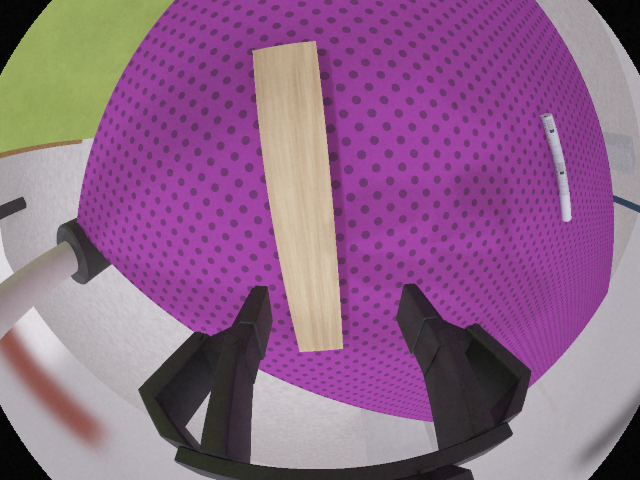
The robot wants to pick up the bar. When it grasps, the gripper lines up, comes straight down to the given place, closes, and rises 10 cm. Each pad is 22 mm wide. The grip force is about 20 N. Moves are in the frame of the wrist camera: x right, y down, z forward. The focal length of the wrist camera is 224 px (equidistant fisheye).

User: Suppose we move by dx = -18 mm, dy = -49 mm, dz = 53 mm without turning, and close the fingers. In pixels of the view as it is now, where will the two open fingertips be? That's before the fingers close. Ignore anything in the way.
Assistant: [262, 222] and [354, 222]

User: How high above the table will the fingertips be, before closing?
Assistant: 5 mm

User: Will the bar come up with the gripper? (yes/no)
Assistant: yes
